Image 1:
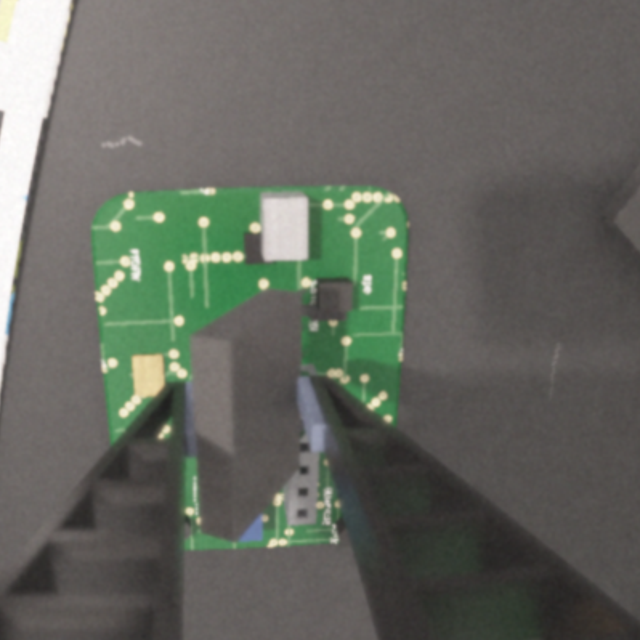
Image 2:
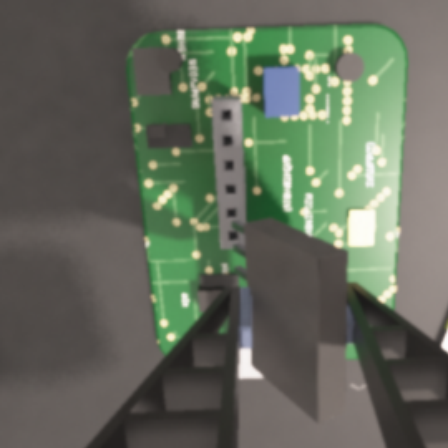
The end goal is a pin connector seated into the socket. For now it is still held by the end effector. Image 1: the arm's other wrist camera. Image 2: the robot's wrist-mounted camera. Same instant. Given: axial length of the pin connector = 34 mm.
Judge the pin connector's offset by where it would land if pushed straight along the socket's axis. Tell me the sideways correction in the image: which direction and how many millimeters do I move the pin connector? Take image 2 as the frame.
Left, 4 mm
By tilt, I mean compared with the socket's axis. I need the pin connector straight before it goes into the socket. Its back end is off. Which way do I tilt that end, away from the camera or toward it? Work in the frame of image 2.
Away from the camera.
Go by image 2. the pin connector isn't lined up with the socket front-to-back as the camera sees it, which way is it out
back, away from the camera
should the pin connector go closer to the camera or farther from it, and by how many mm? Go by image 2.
closer to the camera, 21 mm
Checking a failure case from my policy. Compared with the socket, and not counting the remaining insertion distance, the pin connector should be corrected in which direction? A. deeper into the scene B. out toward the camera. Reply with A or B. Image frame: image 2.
B
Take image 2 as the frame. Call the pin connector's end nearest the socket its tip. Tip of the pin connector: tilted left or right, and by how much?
Left by 29°
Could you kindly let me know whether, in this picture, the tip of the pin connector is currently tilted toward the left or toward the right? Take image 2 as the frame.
The tip is tilted toward the left.
